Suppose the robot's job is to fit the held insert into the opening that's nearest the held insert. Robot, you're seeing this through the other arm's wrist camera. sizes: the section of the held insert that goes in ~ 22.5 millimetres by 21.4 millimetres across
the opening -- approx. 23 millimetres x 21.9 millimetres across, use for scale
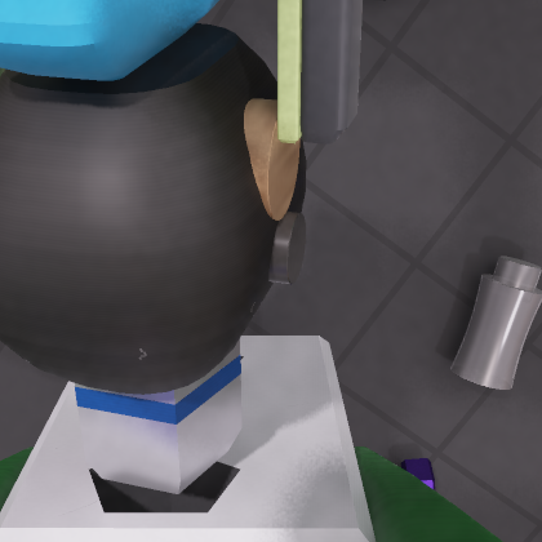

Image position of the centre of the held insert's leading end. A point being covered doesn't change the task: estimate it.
[161, 452]
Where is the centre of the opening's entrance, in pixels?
[162, 480]
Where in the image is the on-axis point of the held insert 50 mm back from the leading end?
[132, 115]
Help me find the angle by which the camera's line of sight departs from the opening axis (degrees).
63°
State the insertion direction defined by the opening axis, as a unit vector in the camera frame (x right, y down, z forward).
[0.01, 0.94, 0.34]
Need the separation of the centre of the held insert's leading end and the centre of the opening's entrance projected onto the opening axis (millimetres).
4.6 mm
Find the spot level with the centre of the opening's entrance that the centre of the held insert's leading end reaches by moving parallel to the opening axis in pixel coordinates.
[162, 480]
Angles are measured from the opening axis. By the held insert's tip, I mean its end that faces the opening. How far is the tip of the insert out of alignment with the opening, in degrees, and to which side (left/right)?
2 degrees, right
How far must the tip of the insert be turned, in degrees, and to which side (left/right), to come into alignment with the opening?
2 degrees, left
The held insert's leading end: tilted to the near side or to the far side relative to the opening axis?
Far side
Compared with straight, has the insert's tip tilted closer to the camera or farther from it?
Farther from the camera.
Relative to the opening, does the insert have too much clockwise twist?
Yes.
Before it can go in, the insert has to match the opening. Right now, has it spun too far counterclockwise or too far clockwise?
clockwise
